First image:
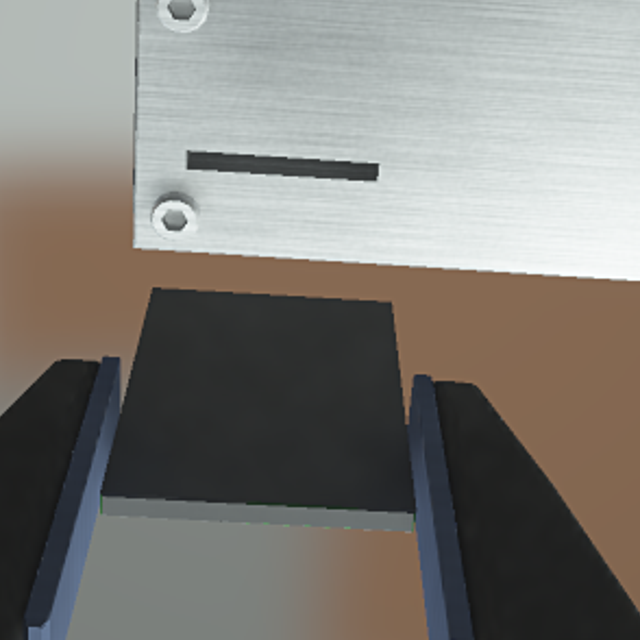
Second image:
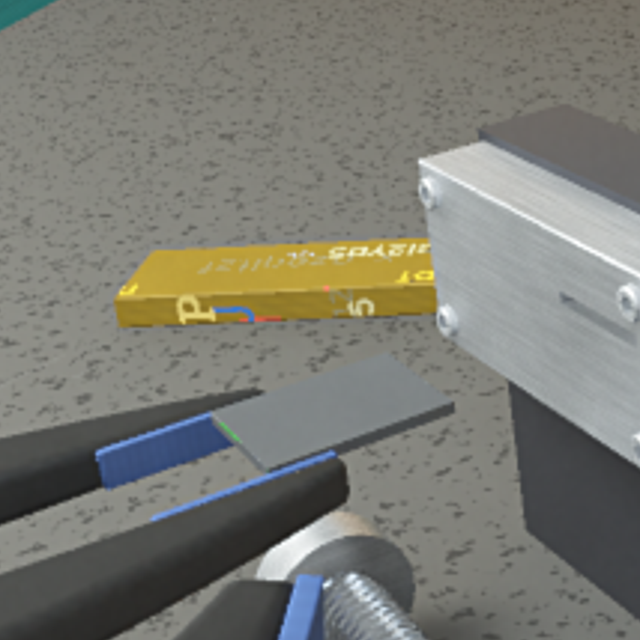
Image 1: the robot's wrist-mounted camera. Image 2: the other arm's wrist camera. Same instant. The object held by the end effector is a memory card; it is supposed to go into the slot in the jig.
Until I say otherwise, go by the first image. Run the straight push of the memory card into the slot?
Yes. It's lined up and straight, so guide it straight in.
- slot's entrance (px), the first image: (282, 166)
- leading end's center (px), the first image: (272, 302)
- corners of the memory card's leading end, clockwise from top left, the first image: (152, 286), (391, 300), (390, 319), (152, 304)
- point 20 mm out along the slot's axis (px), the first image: (276, 237)
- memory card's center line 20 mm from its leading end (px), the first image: (264, 420)
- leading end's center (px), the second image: (421, 381)
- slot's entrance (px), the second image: (596, 318)
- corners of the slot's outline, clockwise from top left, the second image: (559, 290), (635, 334), (637, 348), (560, 303)
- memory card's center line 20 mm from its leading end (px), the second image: (309, 420)
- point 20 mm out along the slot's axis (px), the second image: (497, 354)
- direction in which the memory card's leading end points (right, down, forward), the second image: [0.83, -0.27, 0.48]
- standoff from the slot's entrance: 34.6 mm
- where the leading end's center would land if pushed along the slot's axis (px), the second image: (596, 318)
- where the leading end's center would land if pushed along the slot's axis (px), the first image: (283, 166)
